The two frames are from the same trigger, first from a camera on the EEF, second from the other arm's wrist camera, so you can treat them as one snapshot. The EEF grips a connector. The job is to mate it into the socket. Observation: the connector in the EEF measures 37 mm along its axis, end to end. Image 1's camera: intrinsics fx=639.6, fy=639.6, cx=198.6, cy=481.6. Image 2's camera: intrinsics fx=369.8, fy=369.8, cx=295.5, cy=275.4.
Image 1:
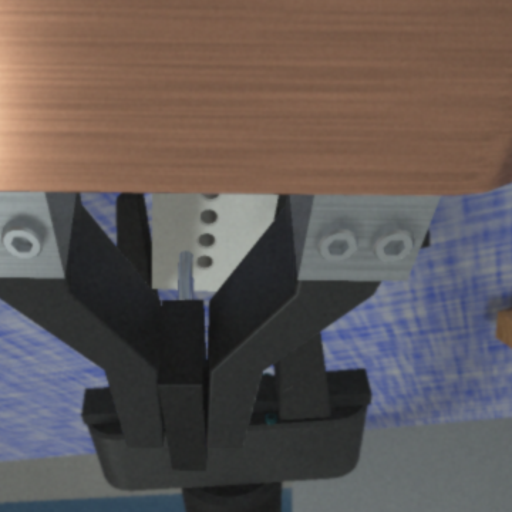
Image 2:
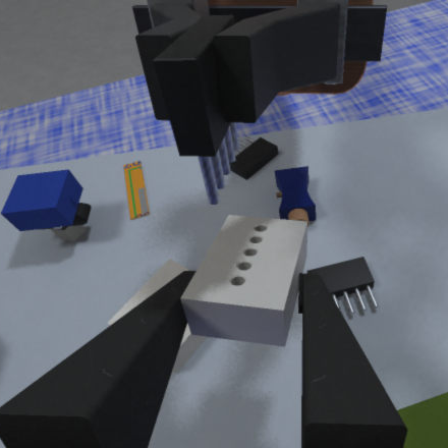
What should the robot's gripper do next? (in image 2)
Tilt the connector's rear end 2.3 degrees right and 4.1 degrees farther from the camera, pivoting on its leading end. Turn it 5.4 degrees clockwise, as seen from its rear end. Move the connector 5 mm right and 2 mm closer to the camera. Then push it straight in.
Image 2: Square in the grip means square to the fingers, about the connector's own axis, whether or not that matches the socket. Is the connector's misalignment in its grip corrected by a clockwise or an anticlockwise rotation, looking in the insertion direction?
Clockwise
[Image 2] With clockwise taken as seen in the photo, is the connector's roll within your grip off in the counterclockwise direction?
Yes
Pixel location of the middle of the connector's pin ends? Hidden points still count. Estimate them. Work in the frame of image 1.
[189, 301]
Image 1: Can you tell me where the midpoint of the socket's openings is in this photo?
[208, 217]
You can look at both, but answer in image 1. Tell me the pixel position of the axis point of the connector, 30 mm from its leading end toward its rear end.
[186, 405]
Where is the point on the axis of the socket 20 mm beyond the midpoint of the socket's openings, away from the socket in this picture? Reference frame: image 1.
[209, 271]
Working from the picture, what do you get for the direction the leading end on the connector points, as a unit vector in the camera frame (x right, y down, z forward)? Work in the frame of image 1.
[0.02, -0.92, 0.40]
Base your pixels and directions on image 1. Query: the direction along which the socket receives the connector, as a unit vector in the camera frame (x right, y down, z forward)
[0.00, -0.88, 0.47]
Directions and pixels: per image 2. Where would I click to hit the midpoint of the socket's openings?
[250, 251]
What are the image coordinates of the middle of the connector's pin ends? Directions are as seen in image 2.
[225, 172]
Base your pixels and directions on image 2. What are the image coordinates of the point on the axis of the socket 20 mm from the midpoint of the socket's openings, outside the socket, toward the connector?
[244, 203]
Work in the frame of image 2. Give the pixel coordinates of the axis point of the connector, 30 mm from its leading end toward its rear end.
[205, 67]
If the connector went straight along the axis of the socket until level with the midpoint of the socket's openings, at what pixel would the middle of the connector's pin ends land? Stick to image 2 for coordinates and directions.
[236, 250]
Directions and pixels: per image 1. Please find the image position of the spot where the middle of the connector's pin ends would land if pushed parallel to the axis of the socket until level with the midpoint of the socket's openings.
[190, 217]
